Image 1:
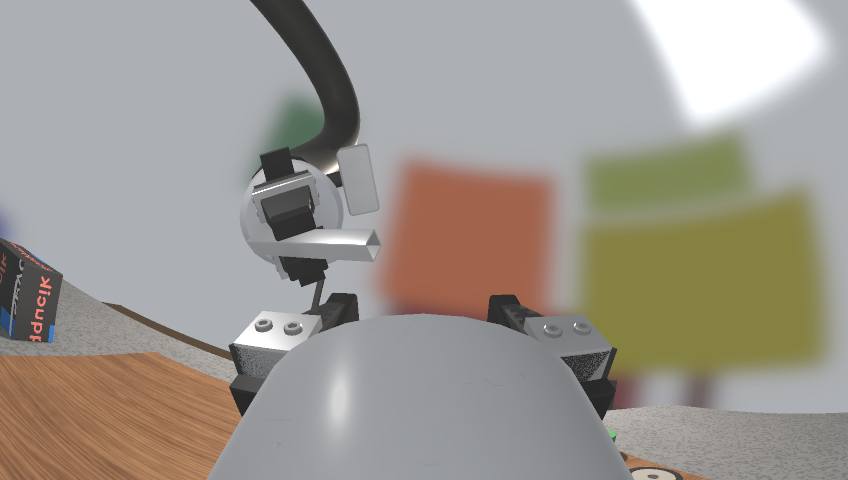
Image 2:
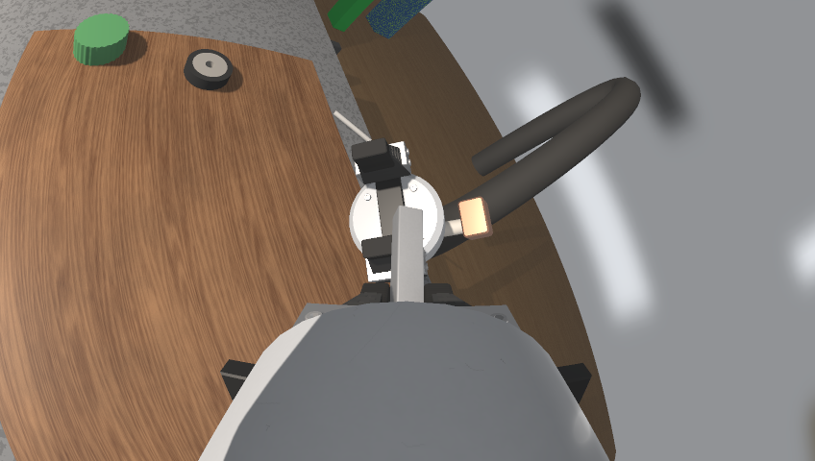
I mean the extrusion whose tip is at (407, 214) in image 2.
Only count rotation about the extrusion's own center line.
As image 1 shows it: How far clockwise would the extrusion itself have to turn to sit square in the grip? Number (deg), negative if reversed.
17
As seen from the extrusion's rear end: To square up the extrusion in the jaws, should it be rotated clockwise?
no
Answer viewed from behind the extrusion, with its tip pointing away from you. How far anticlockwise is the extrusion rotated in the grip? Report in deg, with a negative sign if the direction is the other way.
-17
